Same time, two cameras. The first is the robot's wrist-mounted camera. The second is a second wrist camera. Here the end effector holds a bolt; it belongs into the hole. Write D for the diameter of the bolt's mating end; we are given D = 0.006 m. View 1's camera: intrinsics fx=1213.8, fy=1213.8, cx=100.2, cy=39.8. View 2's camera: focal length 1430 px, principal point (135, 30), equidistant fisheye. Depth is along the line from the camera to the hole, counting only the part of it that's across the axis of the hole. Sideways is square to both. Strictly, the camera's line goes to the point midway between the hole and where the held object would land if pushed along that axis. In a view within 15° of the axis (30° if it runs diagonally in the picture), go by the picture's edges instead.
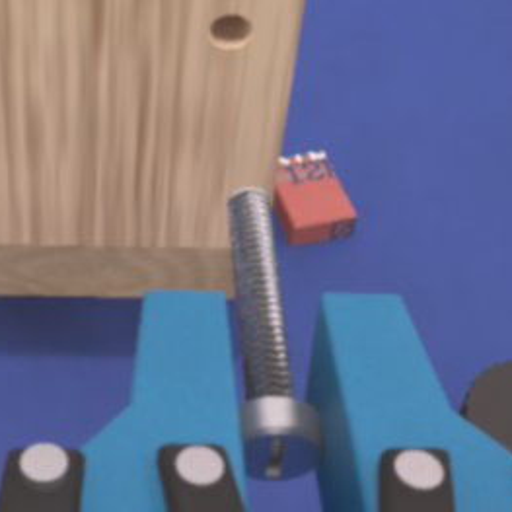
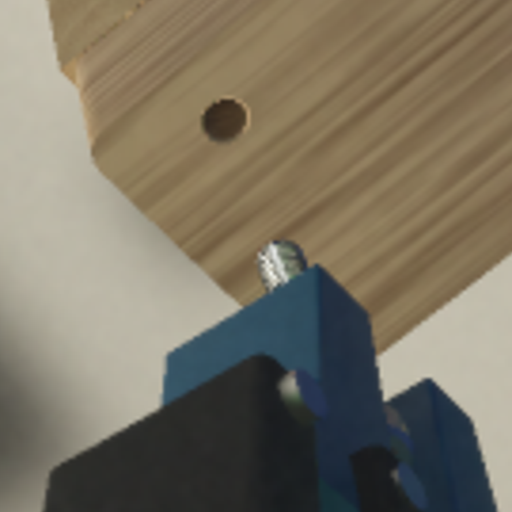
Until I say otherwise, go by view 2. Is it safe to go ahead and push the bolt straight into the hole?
Yes. It's lined up and straight, so slide it straight in.
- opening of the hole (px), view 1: (230, 31)
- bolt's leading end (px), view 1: (248, 200)
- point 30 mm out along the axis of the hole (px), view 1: (245, 168)
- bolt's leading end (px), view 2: (279, 258)
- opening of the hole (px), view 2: (225, 120)
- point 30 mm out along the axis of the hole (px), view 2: (269, 232)
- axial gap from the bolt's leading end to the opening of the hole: 36.0 mm
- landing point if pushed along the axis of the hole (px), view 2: (225, 121)
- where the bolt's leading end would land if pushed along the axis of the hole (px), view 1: (230, 31)
